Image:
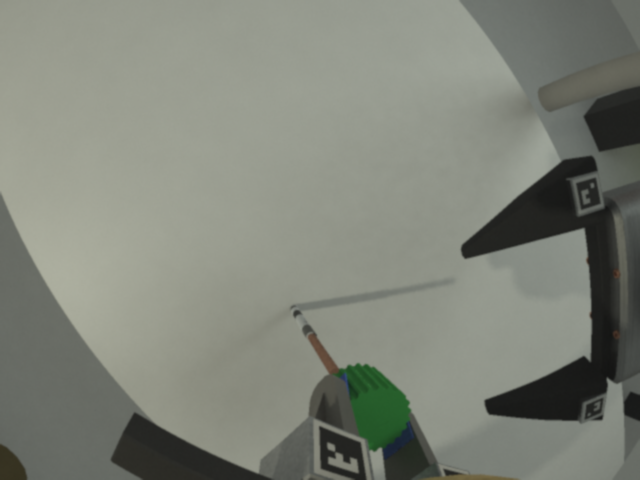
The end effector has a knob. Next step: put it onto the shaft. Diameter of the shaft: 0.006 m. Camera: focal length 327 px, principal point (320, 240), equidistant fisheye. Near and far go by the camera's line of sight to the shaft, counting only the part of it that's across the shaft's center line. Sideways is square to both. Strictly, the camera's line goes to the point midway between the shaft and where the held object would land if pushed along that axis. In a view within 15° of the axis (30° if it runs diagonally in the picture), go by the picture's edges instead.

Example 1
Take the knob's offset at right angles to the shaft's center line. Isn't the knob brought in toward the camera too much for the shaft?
Yes
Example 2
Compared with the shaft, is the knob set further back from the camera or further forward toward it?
Further forward
